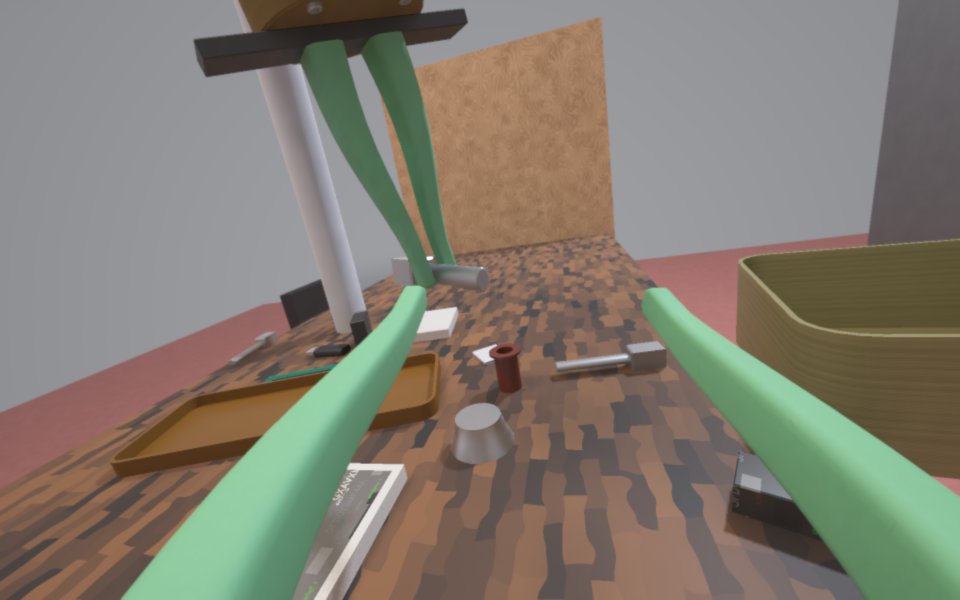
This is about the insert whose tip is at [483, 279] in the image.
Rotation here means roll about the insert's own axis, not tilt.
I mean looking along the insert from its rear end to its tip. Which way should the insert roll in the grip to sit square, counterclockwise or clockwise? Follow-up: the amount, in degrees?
clockwise, 17°
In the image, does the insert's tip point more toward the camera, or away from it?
toward
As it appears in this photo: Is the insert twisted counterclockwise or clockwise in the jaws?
clockwise
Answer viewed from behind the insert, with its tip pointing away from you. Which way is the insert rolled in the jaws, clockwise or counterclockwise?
counterclockwise
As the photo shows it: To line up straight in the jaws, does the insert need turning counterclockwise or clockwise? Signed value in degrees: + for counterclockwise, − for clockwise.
+17
